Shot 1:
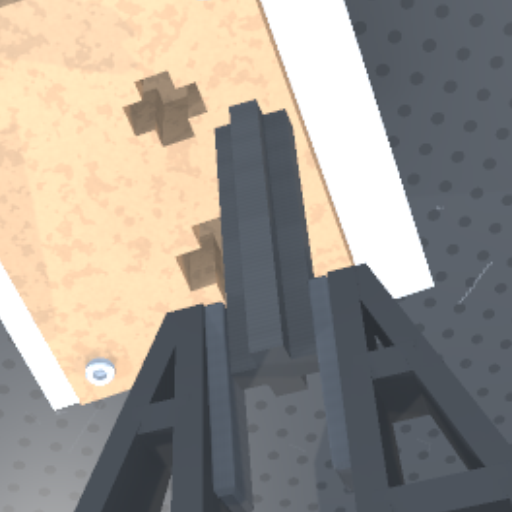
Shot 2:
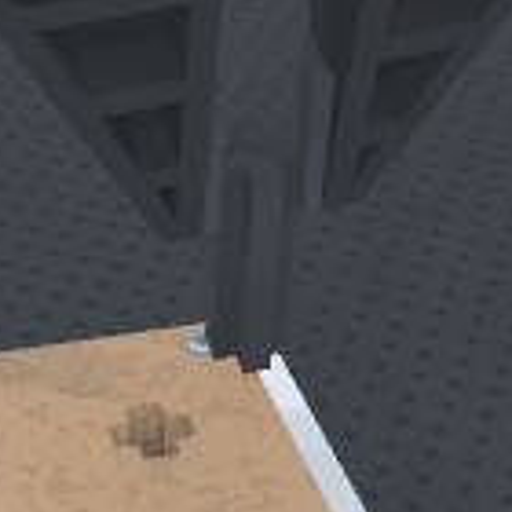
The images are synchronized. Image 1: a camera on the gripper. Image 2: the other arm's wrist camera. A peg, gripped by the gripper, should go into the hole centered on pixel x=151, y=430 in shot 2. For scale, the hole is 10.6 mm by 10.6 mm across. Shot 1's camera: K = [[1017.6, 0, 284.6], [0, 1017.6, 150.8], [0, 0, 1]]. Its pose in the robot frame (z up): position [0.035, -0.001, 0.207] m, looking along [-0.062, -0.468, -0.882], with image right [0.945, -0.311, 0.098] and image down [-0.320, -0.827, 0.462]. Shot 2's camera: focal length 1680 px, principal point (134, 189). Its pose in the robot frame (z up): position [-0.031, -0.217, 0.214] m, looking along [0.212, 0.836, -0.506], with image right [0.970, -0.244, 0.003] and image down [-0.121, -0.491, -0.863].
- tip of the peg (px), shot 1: (253, 127)
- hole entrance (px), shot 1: (165, 109)
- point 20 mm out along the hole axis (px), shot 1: (164, 181)
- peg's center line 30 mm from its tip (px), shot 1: (275, 329)
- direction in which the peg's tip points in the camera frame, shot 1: [-0.10, -0.73, 0.68]
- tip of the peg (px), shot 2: (245, 341)
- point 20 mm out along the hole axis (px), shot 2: (153, 297)
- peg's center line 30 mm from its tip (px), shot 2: (254, 182)
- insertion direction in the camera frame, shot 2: [0.00, 0.86, 0.51]
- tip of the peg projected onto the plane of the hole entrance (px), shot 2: (242, 420)
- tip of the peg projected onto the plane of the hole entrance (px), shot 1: (247, 87)
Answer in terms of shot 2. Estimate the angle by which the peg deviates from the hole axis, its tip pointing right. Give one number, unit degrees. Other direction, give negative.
0
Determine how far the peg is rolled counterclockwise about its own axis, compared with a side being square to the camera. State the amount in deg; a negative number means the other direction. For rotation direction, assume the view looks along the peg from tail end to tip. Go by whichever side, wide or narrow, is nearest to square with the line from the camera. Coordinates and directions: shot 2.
+19
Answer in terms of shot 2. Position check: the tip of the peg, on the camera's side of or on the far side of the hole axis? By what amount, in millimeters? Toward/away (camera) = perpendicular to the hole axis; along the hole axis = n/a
far side, 3 mm
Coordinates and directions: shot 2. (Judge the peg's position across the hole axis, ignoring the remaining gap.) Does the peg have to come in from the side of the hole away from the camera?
Yes
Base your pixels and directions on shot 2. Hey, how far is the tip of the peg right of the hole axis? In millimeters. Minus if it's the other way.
+11
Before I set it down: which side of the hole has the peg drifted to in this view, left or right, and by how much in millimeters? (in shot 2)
Right, 11 millimeters
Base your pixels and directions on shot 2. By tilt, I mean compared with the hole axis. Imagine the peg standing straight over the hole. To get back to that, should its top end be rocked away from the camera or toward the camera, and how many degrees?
Away from the camera, 19 degrees.
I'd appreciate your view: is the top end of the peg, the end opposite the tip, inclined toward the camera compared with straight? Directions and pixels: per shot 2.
Yes
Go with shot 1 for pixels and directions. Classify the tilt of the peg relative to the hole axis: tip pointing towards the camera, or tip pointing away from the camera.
towards
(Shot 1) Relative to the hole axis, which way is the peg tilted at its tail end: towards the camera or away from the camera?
away
